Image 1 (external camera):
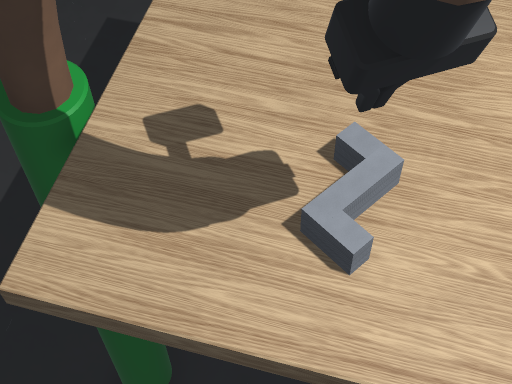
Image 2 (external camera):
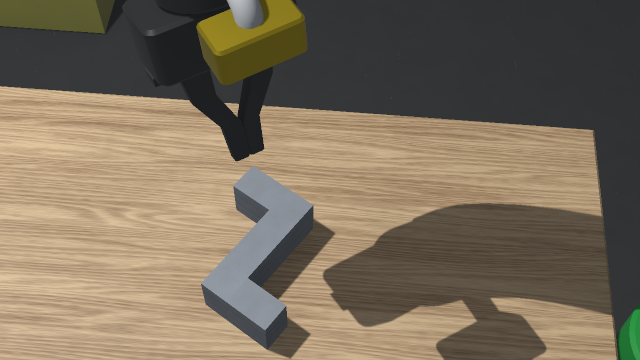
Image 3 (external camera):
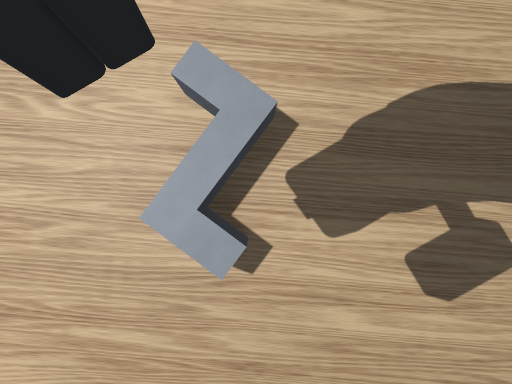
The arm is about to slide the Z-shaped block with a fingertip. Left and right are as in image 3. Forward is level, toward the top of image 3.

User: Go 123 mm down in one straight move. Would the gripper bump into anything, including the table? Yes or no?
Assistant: Yes
